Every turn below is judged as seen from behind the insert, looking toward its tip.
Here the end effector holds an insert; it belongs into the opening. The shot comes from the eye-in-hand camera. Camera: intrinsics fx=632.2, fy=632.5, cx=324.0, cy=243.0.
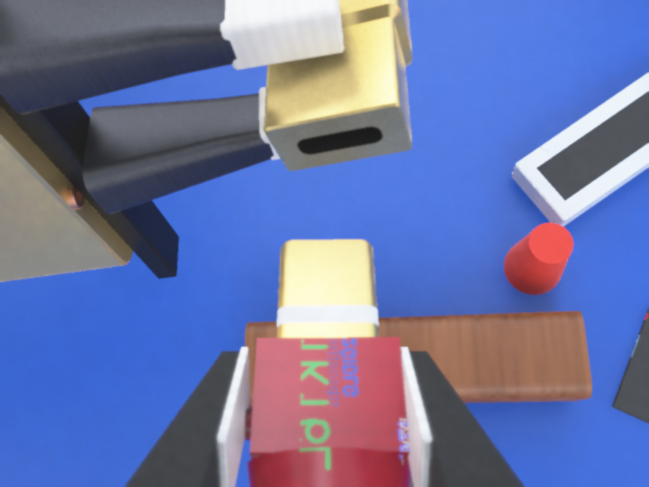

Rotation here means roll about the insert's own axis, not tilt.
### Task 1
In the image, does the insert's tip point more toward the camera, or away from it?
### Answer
Away
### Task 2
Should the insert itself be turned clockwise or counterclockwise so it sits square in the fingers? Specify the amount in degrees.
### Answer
0°
